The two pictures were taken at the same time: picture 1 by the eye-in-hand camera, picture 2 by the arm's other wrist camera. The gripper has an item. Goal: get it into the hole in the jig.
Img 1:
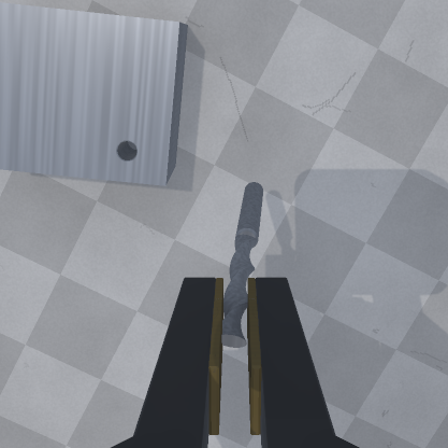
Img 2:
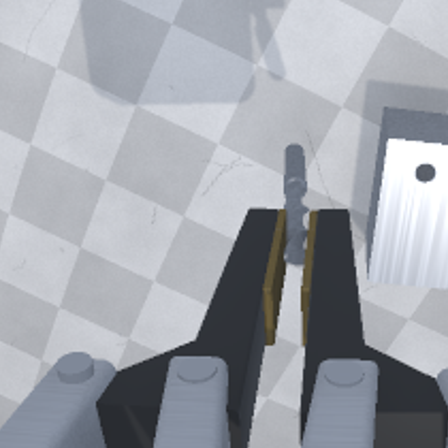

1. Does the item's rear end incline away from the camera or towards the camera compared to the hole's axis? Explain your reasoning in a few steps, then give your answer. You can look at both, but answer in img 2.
If it were straight, the item would be seen about 22° from end-on
It's seen about 15° from end-on
Its rear end leans 22 - 15 = 7° towards the camera, so its leading end points away from the camera
=> Towards

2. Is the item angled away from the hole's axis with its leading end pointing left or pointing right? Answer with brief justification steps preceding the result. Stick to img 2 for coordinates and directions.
Leading end at (294, 152)
50 mm back along its center line: (296, 219)
If it were straight, that would be at (277, 246)
The difference has a component of 21.8 px right
At about 5.14 px/mm, that's 21.8 / 5.14 = 4.2 mm
Its rear end leans asin(4.2 / 50) = 5° that way, so its leading end points left
=> Left

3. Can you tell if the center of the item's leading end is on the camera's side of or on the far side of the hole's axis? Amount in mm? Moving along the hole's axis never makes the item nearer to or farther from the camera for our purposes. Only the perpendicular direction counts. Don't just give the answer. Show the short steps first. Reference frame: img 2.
Img 2: leading end at (294, 152), hole at (425, 173)
Img 1: leading end at (254, 190), hole at (126, 151)
Let g be the gap along the axis, d the offset away from img 2's camera, and s the offset to the right in img 2
s ≈ -34.5 mm
In img 2 it looks -13.2 mm out along the axis: 0.4 g + 0.89 d + 0.2 s = -13.2
In img 1 it looks -16.1 mm out along the axis: 0.25 g - 0.63 d + 0.73 s = -16.1
Solving: g = 8.7 mm, d = -11.0 mm
=> 11.0 mm to the camera's side

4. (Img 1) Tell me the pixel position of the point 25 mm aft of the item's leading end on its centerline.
(248, 228)

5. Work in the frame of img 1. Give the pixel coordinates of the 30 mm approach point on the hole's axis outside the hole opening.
(103, 174)

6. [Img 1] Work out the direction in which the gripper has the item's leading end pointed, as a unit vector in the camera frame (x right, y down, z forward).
[0.06, -0.29, 0.95]

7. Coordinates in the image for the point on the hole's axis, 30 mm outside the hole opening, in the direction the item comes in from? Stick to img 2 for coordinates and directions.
(437, 222)

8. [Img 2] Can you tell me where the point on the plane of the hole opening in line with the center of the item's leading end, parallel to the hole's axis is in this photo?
(296, 140)

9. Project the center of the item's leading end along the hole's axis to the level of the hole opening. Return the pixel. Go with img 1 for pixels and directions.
(253, 182)

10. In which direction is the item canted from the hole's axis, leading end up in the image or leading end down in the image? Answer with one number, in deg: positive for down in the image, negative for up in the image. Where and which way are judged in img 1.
-6

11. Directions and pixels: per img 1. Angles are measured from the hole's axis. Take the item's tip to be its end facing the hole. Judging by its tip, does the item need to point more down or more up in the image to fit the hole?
down
